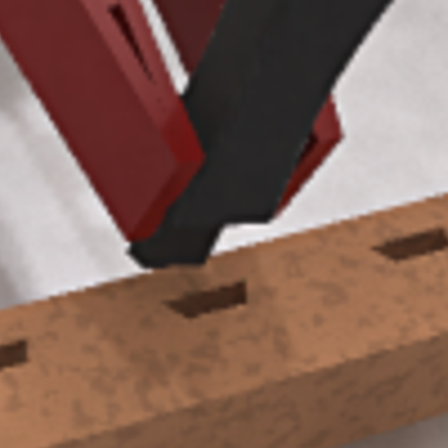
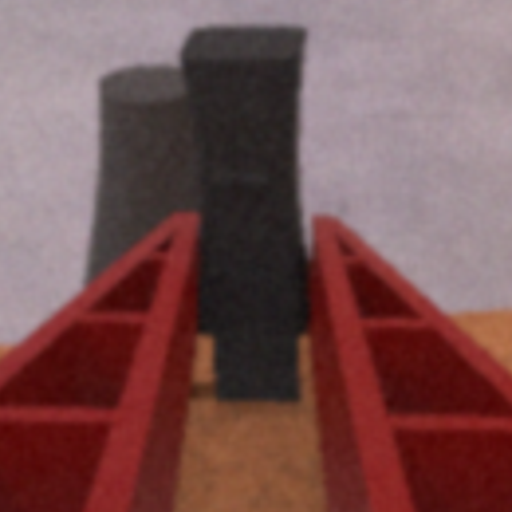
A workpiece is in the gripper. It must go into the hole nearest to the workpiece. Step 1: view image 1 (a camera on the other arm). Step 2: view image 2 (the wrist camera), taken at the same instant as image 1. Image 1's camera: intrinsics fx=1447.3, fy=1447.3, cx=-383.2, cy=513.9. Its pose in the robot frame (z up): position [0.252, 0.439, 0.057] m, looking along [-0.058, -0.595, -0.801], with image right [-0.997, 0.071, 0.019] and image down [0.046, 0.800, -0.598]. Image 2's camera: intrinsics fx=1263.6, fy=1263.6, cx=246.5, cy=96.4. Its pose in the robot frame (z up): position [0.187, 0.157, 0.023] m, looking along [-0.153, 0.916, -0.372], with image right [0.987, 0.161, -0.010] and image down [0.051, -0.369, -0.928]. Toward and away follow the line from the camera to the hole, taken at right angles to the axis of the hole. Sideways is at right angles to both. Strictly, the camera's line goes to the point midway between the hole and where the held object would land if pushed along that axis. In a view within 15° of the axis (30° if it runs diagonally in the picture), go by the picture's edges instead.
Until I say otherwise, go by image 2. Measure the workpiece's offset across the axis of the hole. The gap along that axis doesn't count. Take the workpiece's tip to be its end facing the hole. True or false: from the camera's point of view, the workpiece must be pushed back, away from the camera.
True
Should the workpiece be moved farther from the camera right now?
Yes
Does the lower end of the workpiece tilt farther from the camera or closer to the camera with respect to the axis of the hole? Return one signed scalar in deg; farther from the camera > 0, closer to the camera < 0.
-2
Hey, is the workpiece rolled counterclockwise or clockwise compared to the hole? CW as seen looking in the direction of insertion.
clockwise
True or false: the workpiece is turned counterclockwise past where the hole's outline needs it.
False
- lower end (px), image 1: (169,260)
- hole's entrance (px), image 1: (210,300)
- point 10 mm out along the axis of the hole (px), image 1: (237,245)
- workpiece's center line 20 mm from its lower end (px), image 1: (228,145)
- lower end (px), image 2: (259,396)
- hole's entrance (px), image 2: (228,388)
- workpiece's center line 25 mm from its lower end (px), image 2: (252,229)
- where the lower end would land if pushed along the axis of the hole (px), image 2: (259,413)
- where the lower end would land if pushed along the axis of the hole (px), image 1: (162,275)
